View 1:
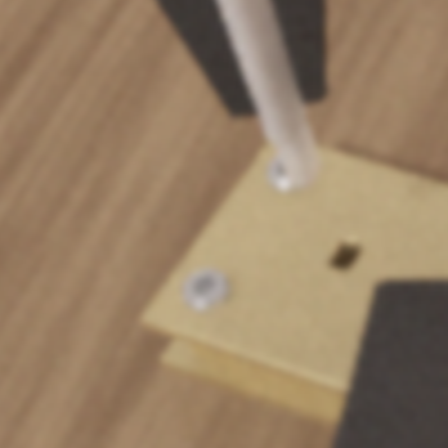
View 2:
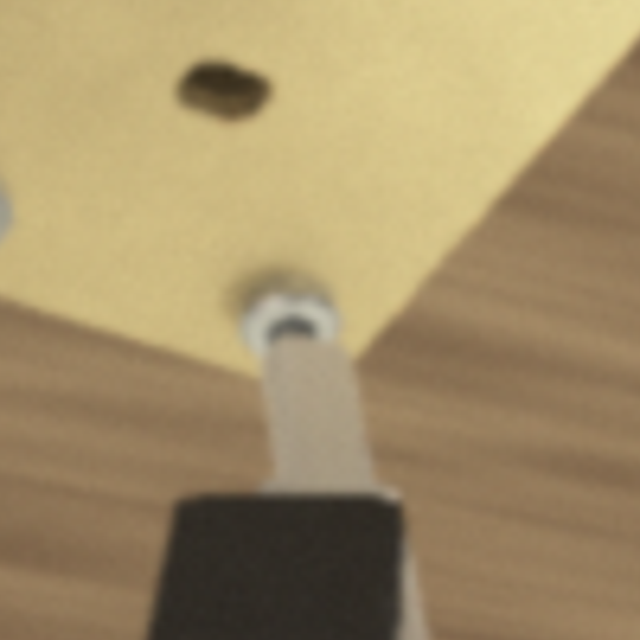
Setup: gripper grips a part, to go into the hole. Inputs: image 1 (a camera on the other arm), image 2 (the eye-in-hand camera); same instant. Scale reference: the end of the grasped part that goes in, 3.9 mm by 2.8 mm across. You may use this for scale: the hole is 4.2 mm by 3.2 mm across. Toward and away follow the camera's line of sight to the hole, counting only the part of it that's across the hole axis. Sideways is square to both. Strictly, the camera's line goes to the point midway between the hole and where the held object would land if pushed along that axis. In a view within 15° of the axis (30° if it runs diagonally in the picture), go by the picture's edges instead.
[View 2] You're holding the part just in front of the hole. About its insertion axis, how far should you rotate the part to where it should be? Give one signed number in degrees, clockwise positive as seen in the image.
+12°
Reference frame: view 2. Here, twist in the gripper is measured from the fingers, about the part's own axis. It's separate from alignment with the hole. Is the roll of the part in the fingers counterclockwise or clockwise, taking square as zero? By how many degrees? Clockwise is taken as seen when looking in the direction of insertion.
Clockwise, 26°
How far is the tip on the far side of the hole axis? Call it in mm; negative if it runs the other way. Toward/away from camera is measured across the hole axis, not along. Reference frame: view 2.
1.1
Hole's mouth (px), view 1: (345, 254)
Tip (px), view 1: (304, 172)
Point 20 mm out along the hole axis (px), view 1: (303, 129)
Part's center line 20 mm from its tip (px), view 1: (255, 29)
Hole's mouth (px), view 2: (224, 93)
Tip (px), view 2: (305, 359)
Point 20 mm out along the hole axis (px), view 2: (275, 424)
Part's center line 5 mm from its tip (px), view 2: (319, 447)
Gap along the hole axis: 15.7 mm
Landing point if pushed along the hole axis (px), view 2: (263, 106)
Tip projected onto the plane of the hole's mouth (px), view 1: (337, 268)
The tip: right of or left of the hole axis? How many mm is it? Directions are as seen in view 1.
Left, 1.3 mm
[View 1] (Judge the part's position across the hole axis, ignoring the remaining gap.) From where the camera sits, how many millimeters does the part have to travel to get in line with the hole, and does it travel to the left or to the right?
1.3 mm, to the right
